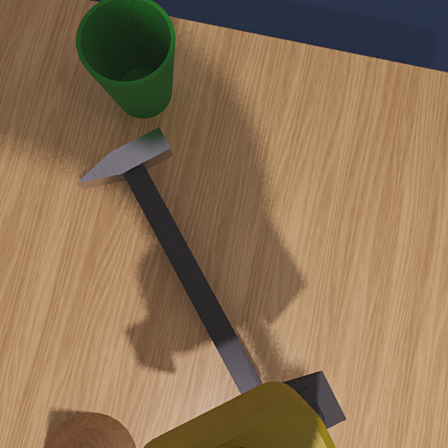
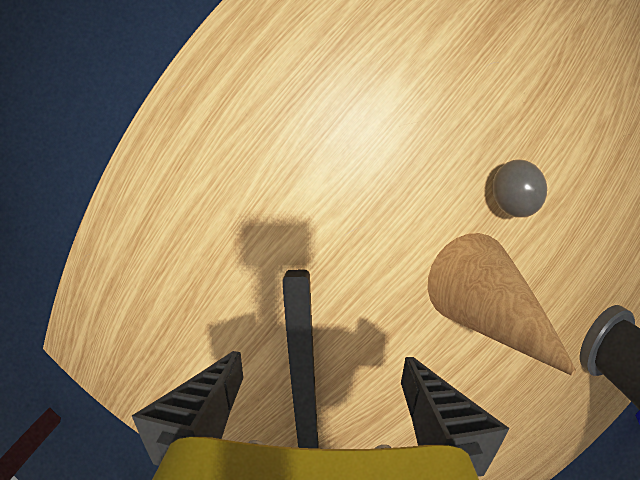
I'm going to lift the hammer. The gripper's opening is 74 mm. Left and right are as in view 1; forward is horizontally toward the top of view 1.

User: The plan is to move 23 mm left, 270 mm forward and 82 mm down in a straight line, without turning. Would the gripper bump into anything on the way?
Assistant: Yes
